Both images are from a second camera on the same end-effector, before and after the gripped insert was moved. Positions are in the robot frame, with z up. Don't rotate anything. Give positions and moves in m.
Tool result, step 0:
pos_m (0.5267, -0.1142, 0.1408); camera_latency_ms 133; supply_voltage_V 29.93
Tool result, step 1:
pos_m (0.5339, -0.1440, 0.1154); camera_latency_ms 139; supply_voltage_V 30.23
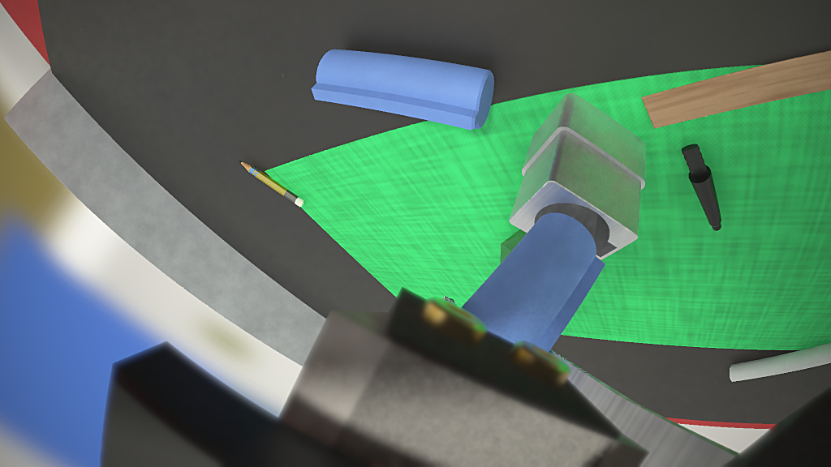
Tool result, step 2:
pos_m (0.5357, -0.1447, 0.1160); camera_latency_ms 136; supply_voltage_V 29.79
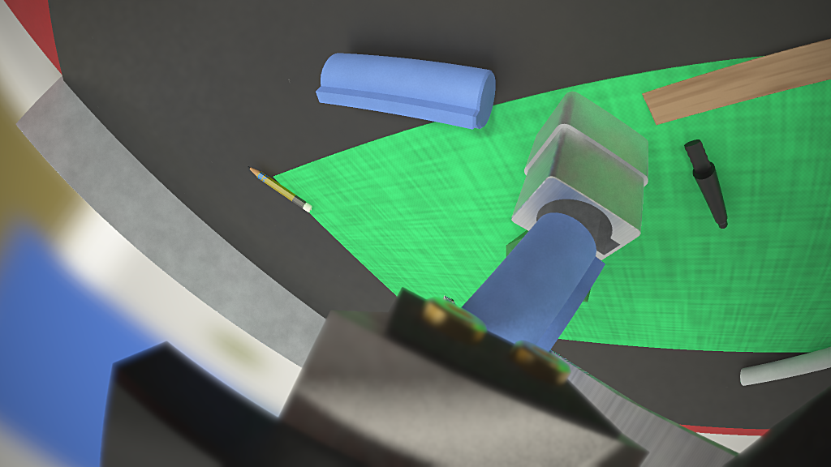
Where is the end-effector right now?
(0.5357, -0.1447, 0.1160)
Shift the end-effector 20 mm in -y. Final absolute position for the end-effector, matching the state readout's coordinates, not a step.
(0.5357, -0.1647, 0.1160)
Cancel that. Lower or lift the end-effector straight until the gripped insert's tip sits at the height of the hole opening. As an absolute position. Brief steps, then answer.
Now at (0.5357, -0.1447, 0.1160)
Move by (0.0000, 0.0000, -0.0051)
x: 0.5357 + 0.0000 = 0.5357
y: -0.1447 + 0.0000 = -0.1447
z: 0.1160 - 0.0051 = 0.1109
=> (0.5357, -0.1447, 0.1109)
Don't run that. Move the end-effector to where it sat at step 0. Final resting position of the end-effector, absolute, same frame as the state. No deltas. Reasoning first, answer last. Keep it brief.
Now at (0.5357, -0.1447, 0.1160)
Move by (-0.0090, 0.0305, 0.0248)
x: 0.5357 - 0.0090 = 0.5267
y: -0.1447 + 0.0305 = -0.1142
z: 0.1160 + 0.0248 = 0.1408
=> (0.5267, -0.1142, 0.1408)
